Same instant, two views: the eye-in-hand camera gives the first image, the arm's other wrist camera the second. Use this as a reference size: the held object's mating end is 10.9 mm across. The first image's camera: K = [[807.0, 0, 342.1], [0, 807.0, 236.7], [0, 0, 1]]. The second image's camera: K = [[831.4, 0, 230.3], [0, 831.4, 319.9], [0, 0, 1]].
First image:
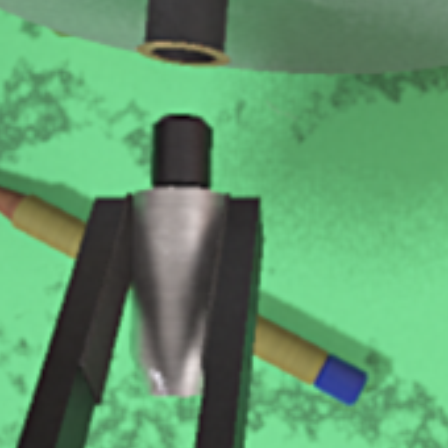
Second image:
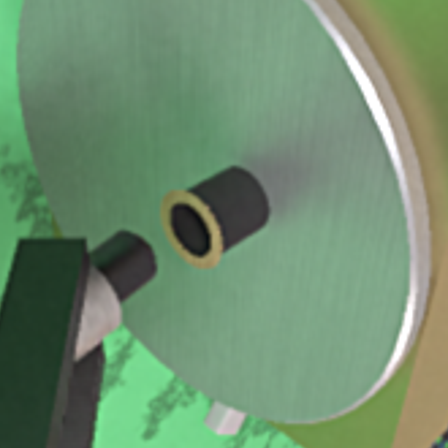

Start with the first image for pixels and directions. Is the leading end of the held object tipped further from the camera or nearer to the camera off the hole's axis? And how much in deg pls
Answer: 5 degrees further

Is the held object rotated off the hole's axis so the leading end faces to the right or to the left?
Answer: left

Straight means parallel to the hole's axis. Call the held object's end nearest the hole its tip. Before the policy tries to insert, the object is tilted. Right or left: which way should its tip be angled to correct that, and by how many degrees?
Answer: Right, 3 degrees

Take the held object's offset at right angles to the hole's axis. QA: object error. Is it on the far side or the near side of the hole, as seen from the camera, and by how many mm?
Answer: Far side, 1.9 mm

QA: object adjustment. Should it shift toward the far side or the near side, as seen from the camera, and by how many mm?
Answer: Near side, 1.9 mm
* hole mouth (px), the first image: (184, 55)
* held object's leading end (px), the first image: (182, 118)
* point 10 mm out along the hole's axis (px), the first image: (179, 111)
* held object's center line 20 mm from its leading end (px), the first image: (180, 228)
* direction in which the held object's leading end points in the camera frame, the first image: [0.00, -0.99, 0.10]
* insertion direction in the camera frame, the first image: [0.07, -1.00, 0.02]
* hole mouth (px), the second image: (190, 230)
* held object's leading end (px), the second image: (141, 250)
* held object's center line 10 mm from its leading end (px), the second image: (103, 279)
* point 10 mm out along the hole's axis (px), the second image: (152, 252)
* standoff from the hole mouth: 11.0 mm
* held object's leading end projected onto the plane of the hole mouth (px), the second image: (183, 226)
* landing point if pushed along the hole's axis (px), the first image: (187, 58)
